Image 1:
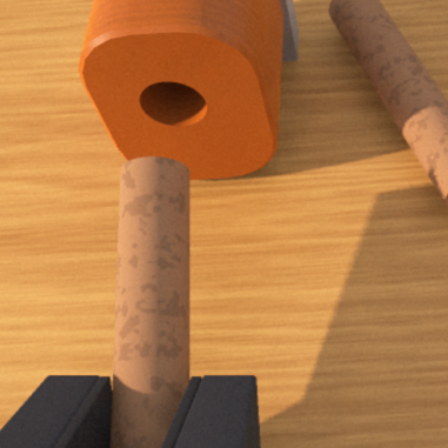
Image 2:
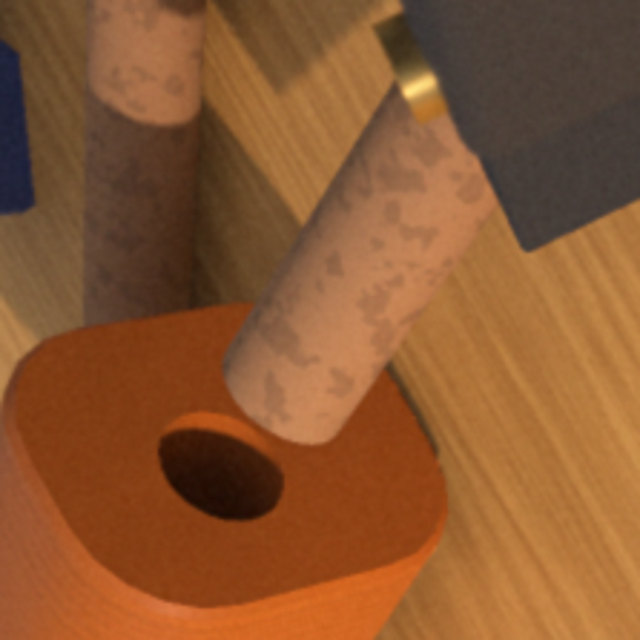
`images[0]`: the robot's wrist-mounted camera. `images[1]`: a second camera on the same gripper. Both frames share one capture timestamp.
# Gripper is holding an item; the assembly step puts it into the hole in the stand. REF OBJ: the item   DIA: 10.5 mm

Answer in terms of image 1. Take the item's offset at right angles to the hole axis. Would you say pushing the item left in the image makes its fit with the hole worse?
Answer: Yes
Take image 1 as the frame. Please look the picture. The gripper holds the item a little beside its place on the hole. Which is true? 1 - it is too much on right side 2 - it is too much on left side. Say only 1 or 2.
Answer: 2
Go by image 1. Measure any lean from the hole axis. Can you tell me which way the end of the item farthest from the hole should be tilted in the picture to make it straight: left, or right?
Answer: Left
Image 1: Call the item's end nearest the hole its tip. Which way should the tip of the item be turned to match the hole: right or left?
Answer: Right
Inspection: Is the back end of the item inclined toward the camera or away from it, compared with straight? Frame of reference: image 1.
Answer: The back end is inclined 9.4° away from the camera.
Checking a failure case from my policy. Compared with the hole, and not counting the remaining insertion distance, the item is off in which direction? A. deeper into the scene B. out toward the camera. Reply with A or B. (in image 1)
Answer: A
